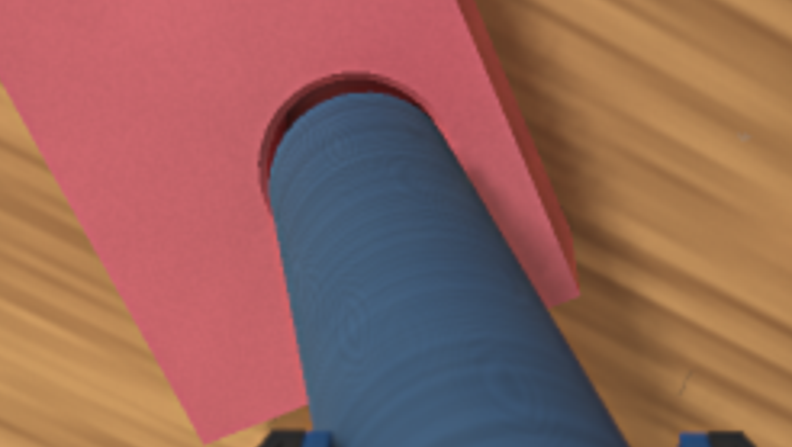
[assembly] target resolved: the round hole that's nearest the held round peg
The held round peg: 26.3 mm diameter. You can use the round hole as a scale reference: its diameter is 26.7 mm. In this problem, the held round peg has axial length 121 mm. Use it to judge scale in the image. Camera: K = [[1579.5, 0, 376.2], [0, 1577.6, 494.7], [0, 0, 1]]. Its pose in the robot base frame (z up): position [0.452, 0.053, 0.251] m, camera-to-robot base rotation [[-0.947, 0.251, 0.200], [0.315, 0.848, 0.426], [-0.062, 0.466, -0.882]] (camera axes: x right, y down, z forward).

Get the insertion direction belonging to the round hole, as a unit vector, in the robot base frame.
[0.00, 0.00, -1.00]
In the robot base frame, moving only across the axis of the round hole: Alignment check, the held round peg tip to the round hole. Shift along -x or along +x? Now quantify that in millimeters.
+x, 1.8 mm
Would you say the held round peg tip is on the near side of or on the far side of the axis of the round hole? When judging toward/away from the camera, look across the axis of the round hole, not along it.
Near side
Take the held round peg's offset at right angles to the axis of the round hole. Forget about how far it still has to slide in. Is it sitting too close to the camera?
Yes
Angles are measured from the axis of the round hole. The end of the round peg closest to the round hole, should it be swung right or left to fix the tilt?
It should be swung right.
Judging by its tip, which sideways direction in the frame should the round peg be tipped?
Right
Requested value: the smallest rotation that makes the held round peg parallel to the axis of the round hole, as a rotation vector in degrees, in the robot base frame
[3, 10, 0]
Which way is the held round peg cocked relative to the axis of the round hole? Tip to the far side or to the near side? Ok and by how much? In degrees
Far side, 3 degrees
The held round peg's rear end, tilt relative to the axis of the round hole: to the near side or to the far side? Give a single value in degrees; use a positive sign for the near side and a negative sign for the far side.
3
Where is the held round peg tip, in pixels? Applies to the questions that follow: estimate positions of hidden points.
[362, 184]
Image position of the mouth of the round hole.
[357, 172]
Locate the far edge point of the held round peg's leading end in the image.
[343, 263]
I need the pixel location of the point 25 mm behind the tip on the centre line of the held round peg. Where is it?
[383, 239]
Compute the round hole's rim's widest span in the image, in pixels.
183 px
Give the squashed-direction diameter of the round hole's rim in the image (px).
176 px
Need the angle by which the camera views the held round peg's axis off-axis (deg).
17 degrees
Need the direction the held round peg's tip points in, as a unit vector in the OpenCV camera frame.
[-0.11, -0.45, 0.88]
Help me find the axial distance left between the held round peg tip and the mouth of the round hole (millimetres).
10.3 mm
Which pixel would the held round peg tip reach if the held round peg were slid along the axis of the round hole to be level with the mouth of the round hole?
[367, 163]
